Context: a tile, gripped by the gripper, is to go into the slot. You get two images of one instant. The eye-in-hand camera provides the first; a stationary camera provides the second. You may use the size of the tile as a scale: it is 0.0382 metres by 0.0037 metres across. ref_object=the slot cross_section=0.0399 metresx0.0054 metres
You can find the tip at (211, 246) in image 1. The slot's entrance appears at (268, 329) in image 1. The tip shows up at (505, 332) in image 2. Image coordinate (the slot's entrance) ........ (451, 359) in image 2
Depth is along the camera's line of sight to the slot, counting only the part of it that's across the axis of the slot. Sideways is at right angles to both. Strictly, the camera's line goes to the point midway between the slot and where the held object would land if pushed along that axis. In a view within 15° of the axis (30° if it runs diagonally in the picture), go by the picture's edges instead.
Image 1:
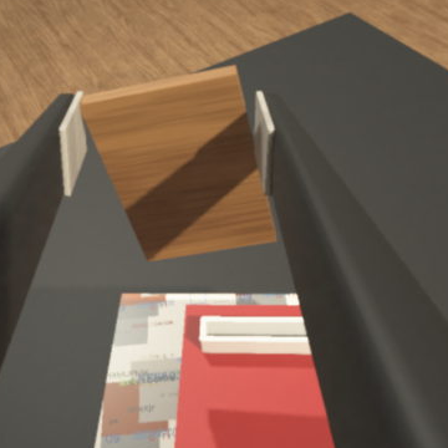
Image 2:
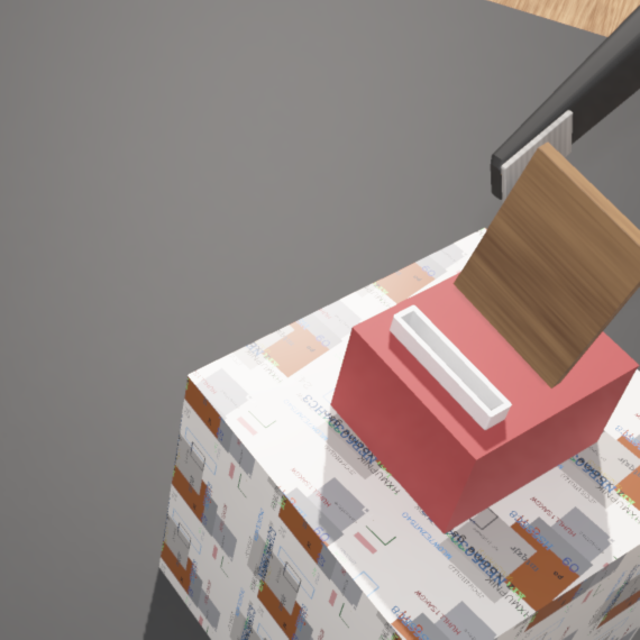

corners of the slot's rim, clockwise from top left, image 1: (205, 321), (332, 322), (334, 337), (204, 336)
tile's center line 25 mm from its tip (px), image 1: (190, 187)
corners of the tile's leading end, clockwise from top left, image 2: (452, 284), (462, 278), (560, 383), (551, 389)
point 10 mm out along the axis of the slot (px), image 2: (459, 338)
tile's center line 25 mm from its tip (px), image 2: (542, 281)
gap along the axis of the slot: 33 mm
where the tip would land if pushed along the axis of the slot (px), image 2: (475, 405)
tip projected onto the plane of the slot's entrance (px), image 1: (217, 314)

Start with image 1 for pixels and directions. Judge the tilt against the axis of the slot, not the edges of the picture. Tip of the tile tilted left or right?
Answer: Right

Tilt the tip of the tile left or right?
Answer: Left

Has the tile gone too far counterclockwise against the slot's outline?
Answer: Yes

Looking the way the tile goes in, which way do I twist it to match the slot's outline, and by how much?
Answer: Clockwise, 4°

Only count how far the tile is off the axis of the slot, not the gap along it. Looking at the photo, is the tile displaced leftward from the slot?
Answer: Yes

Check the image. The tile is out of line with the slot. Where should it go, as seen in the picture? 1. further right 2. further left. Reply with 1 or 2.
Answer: 1

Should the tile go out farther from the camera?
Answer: No
